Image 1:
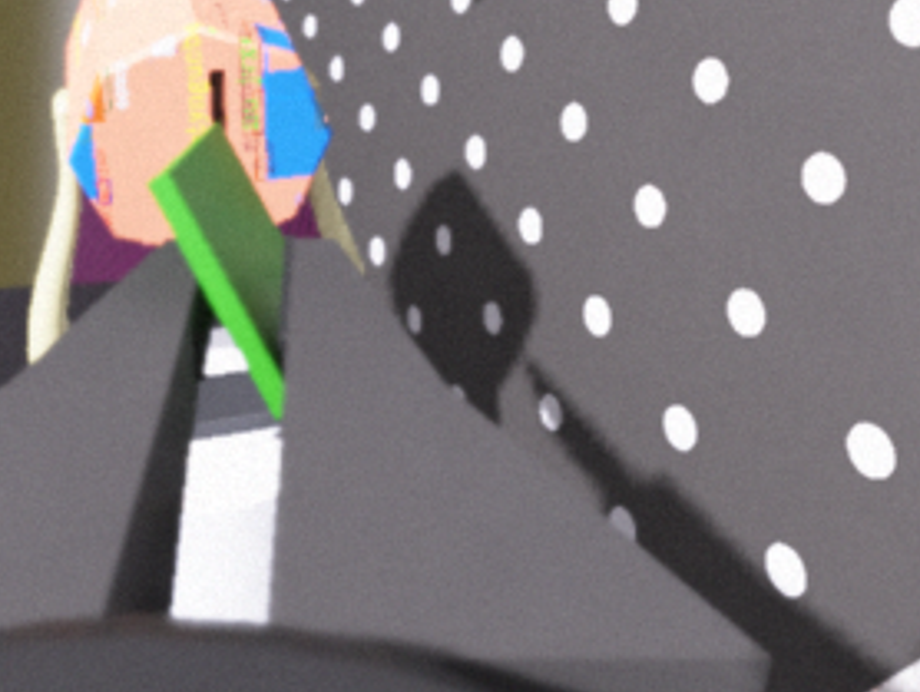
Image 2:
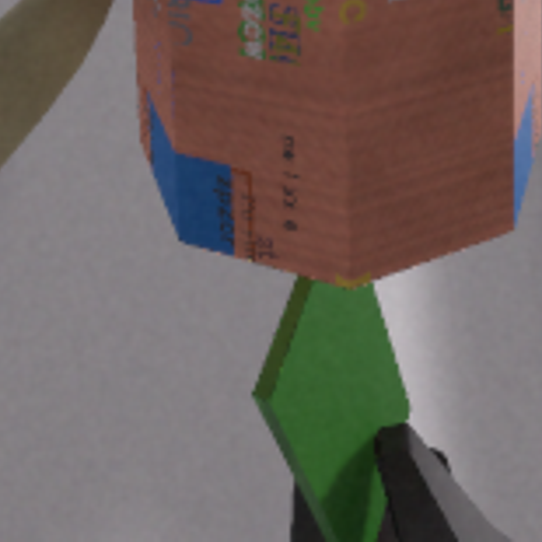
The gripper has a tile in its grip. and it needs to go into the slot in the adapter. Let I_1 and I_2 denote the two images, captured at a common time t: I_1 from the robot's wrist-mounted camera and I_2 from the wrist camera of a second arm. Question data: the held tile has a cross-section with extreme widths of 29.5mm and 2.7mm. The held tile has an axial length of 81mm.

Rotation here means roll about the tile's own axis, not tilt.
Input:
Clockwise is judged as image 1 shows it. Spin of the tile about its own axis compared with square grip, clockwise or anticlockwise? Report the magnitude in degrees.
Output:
Anticlockwise, 29°

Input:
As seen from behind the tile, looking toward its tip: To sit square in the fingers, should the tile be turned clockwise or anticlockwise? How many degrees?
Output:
Clockwise, 29°

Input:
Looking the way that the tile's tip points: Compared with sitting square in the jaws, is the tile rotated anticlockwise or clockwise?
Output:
Anticlockwise

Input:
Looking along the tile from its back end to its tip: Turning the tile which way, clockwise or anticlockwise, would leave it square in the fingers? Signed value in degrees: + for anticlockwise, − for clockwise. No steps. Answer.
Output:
-29
